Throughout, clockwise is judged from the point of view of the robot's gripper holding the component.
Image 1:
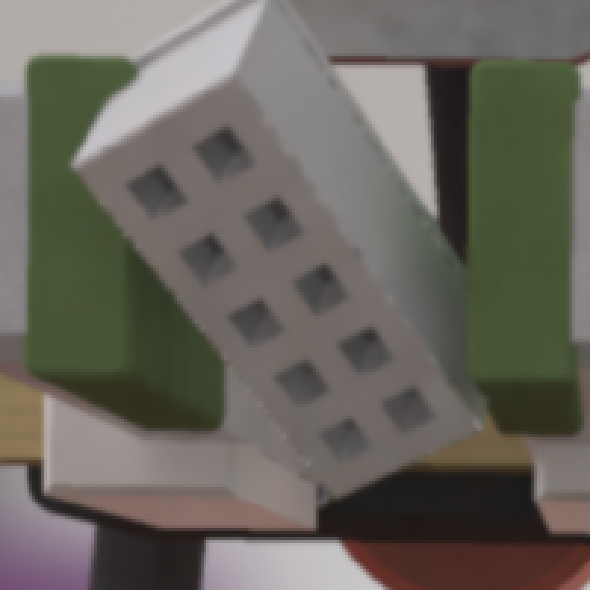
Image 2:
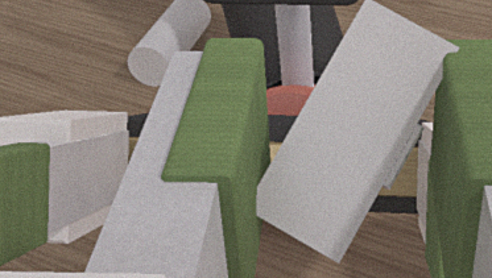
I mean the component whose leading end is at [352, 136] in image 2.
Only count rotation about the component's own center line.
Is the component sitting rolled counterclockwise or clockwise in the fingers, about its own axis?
Clockwise
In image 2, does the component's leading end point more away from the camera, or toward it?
Away
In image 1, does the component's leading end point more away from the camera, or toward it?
Toward
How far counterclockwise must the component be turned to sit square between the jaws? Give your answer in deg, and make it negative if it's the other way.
29
